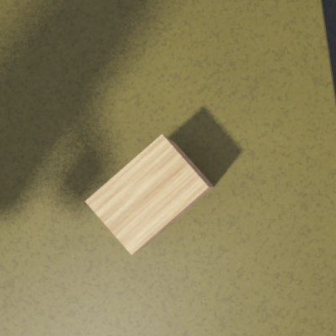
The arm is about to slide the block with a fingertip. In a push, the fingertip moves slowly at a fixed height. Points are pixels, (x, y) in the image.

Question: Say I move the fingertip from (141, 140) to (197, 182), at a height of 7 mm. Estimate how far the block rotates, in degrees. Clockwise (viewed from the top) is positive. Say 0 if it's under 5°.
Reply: 52

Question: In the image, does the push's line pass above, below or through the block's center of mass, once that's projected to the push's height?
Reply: Above it

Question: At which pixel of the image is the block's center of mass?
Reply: (155, 193)
